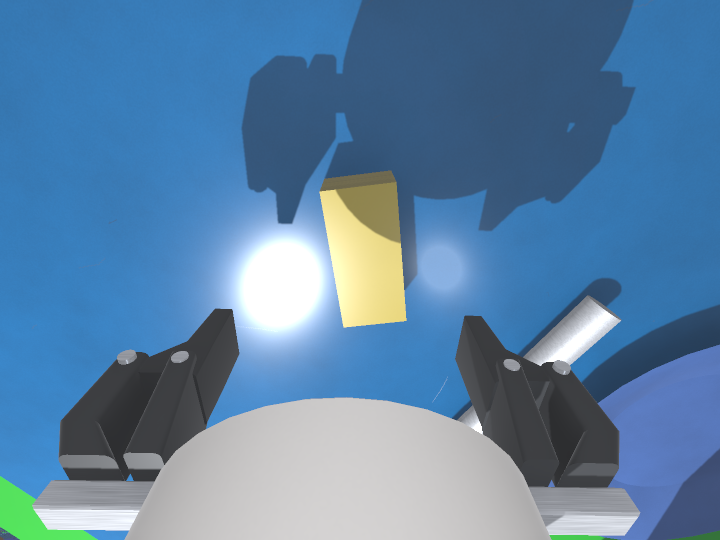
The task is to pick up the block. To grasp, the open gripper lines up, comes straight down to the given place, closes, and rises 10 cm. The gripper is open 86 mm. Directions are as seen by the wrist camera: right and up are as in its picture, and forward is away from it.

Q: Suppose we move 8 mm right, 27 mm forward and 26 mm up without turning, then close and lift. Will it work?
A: Yes
